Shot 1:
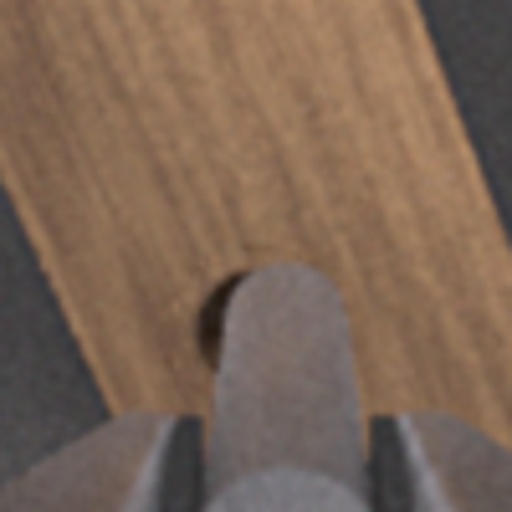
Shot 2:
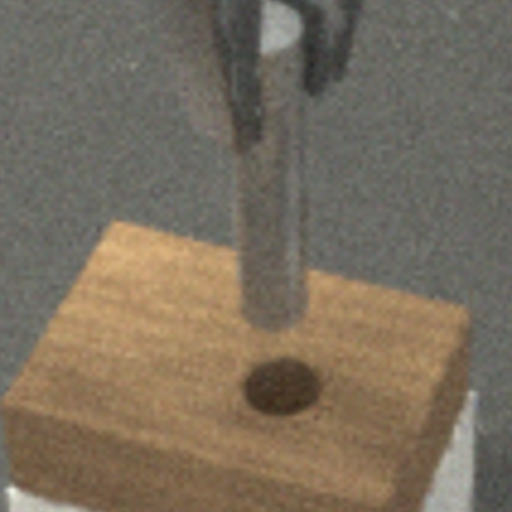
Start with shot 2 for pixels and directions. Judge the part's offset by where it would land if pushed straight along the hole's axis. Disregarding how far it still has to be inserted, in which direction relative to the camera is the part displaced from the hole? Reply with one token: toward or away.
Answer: away

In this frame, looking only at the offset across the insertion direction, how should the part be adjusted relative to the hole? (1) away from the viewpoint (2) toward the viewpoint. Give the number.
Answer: 2

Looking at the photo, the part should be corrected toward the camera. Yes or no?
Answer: Yes
